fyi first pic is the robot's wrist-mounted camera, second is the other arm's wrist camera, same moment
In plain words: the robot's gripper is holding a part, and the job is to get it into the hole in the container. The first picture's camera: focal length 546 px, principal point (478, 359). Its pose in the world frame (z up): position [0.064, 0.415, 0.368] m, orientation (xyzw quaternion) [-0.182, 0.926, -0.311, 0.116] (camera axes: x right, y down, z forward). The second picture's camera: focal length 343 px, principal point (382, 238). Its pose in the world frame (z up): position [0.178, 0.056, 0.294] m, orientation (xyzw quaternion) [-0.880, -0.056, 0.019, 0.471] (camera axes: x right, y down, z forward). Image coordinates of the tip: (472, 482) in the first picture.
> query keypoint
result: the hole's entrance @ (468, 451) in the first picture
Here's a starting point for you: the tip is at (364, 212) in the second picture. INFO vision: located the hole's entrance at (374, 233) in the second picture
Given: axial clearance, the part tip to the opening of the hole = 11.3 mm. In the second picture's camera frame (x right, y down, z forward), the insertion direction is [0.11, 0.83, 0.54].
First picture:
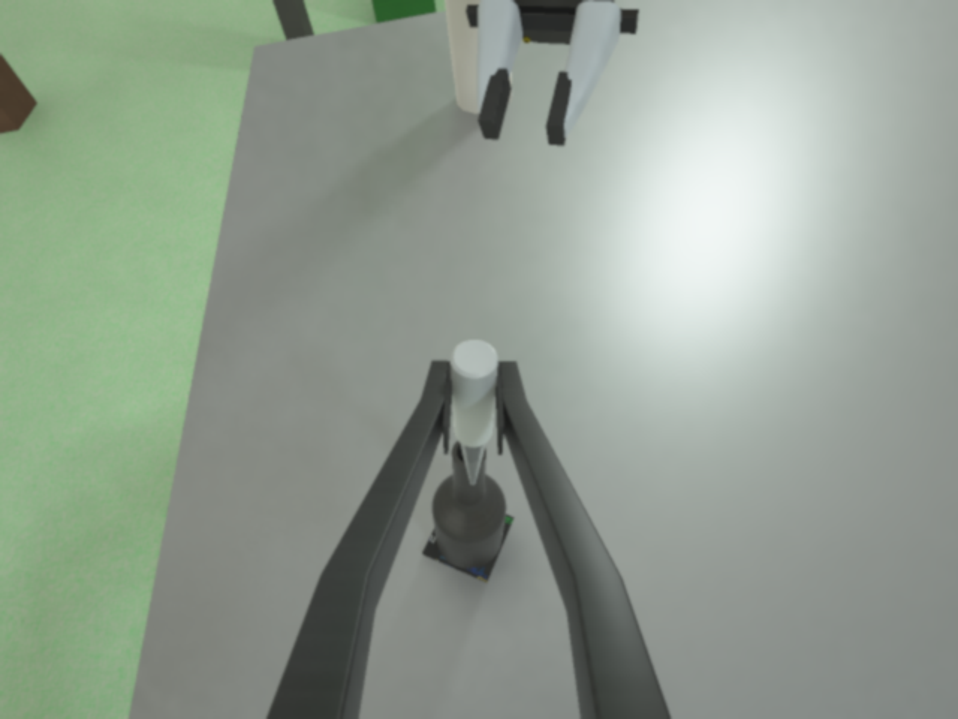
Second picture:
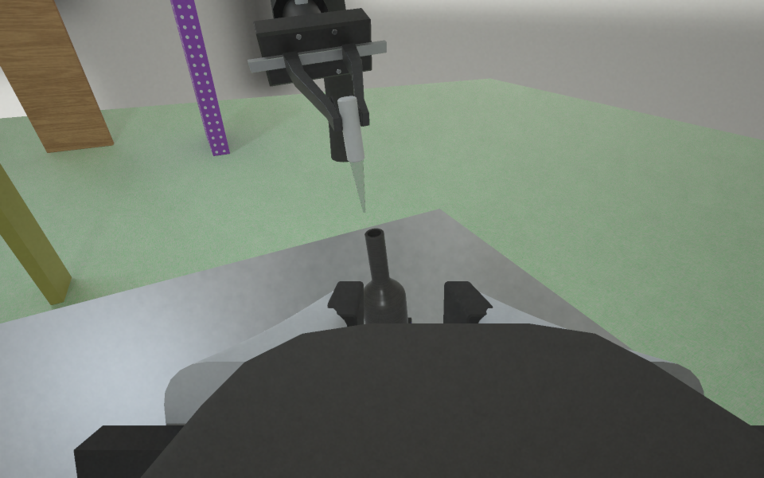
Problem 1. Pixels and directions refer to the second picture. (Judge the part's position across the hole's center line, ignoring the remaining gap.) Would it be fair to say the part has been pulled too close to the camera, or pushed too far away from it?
pushed

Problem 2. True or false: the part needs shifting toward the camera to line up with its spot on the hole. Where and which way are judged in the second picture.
True
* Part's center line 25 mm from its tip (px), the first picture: (473, 459)
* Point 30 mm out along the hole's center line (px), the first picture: (468, 422)
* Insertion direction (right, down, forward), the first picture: [-0.01, 0.58, 0.82]
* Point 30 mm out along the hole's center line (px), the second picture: (369, 202)
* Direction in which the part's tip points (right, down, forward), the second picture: [0.11, 0.83, 0.54]
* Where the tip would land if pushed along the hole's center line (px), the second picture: (366, 222)
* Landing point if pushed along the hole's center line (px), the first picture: (472, 492)
